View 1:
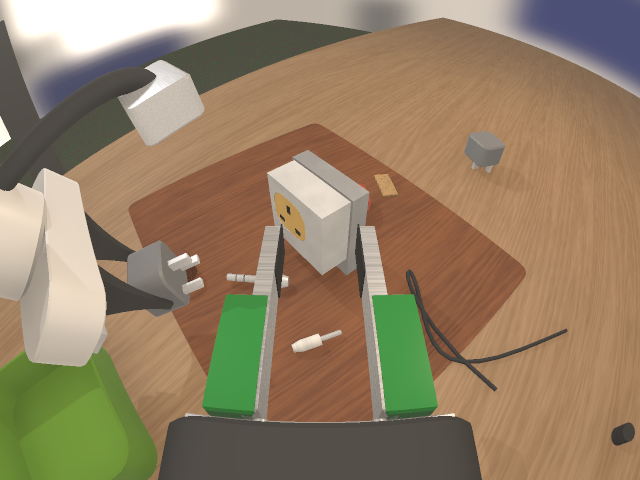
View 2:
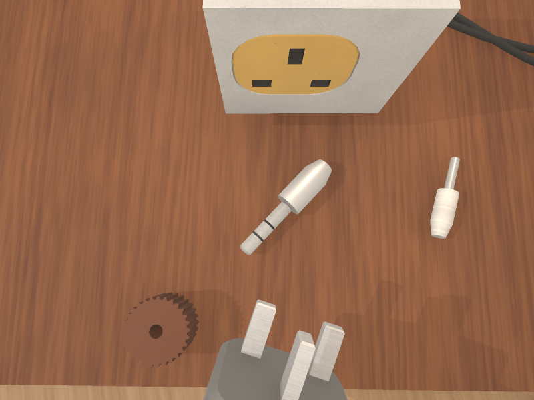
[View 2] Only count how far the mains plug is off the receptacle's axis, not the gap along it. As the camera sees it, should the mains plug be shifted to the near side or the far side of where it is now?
the far side

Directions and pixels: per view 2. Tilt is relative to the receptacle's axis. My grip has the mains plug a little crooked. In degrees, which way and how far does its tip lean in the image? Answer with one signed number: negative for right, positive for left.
-19.9°

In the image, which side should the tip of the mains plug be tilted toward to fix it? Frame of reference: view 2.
Left

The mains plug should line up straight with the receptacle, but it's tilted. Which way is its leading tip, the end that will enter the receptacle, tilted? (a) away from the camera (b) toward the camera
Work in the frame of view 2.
b

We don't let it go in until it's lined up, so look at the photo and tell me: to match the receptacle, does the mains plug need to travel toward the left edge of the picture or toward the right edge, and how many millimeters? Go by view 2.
Toward the left edge, 1 mm

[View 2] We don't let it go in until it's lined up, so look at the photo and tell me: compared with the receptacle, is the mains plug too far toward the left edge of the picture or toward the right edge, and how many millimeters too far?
Toward the right edge, 1 mm
